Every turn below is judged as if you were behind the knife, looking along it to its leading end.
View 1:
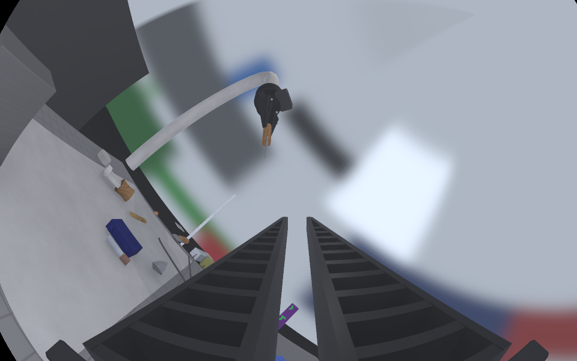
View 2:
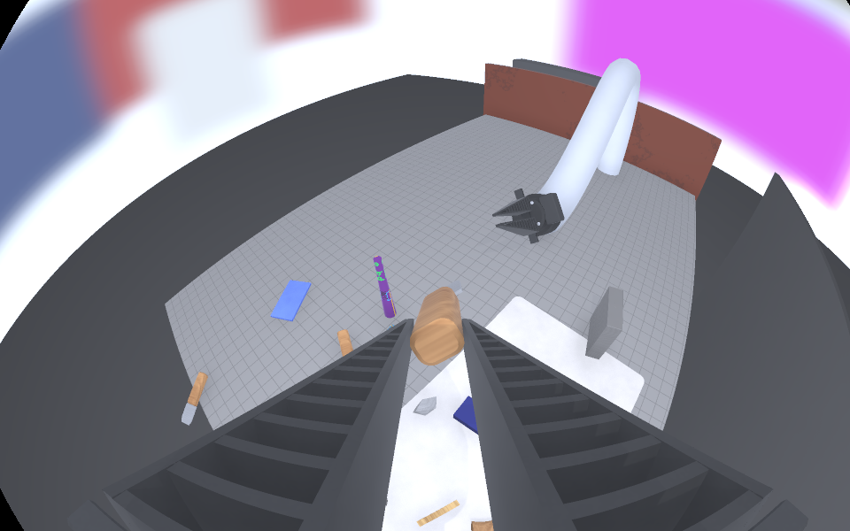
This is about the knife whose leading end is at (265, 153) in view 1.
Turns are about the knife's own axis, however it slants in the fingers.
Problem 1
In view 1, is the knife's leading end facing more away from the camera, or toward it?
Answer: toward
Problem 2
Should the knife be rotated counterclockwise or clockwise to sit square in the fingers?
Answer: clockwise
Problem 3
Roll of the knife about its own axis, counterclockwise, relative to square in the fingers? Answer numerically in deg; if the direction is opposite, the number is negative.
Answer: 31
